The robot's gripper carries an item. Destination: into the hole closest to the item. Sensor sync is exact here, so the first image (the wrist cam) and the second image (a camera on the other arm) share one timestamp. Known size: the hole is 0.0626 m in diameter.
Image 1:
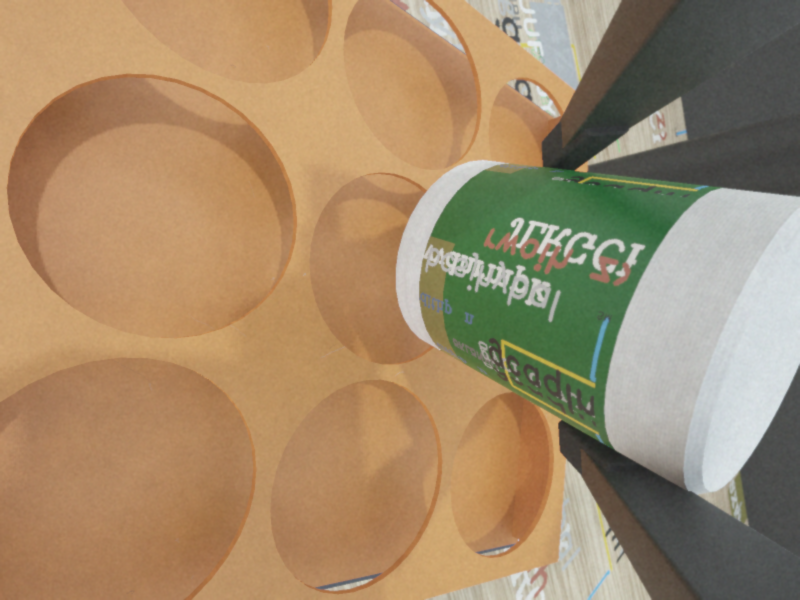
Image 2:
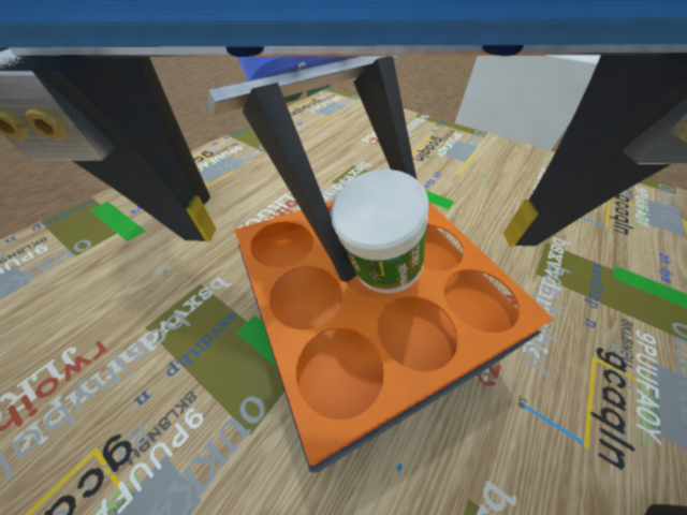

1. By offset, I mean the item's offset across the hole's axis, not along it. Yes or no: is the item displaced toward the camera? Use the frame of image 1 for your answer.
No
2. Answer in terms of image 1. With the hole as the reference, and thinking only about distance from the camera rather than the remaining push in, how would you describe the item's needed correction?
Closer to the camera
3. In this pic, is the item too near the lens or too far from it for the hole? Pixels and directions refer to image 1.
Too far
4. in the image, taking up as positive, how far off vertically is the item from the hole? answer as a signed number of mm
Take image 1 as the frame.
+1 mm
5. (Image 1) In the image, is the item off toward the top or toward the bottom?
Top
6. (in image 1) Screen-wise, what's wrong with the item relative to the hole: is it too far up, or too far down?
It's too far up on the screen.
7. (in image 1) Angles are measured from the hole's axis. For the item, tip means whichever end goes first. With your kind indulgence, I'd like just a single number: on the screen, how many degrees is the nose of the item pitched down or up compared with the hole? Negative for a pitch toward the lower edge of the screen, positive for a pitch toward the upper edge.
+19°
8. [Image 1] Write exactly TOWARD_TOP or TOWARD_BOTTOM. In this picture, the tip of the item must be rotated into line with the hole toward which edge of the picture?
TOWARD_BOTTOM
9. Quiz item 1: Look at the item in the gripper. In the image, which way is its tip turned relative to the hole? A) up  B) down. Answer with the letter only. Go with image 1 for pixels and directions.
A
